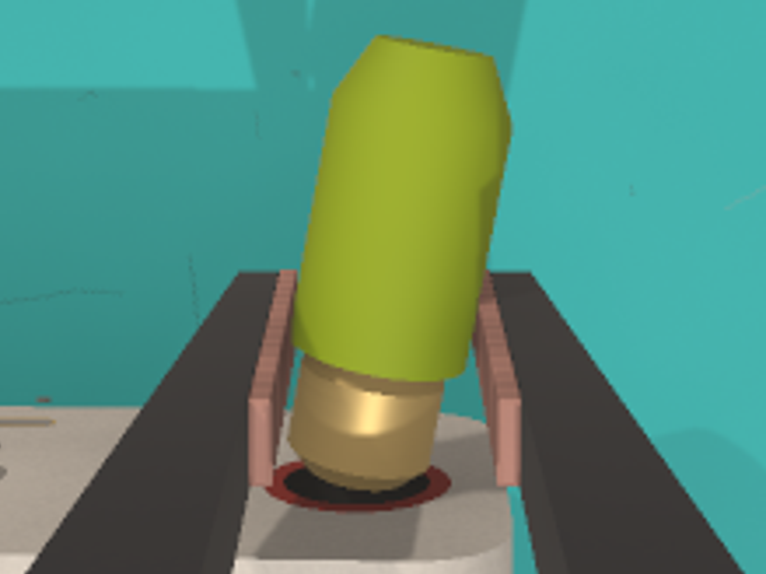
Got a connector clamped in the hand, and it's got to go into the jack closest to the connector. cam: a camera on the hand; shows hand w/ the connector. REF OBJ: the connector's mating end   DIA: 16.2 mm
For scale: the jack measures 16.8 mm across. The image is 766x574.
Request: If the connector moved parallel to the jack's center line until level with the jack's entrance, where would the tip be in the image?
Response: (354, 490)

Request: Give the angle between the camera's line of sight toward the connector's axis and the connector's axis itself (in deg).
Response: 69.5°

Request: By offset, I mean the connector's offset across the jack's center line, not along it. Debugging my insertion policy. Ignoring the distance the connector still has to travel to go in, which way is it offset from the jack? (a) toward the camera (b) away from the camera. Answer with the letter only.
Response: a

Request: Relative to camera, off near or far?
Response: Near

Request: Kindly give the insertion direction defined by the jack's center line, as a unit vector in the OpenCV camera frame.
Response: [0.00, 1.00, 0.05]

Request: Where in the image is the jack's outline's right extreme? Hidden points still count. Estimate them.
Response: (429, 481)

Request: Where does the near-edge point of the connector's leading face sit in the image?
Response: (354, 489)

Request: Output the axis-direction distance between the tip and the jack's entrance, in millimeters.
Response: 2.3 mm

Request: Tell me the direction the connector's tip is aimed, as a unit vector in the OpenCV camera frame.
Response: [-0.18, 0.98, 0.11]

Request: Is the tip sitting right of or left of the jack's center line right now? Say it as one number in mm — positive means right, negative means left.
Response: -0.2

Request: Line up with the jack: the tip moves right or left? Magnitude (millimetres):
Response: right, 0.2 mm

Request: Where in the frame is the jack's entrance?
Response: (356, 481)

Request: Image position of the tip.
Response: (354, 470)

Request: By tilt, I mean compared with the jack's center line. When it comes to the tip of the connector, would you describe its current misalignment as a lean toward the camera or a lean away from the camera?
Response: Away

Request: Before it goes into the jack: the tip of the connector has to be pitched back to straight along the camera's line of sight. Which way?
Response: Toward the lens

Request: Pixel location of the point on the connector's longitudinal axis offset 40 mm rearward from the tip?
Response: (420, 120)

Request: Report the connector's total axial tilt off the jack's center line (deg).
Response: 10.8°
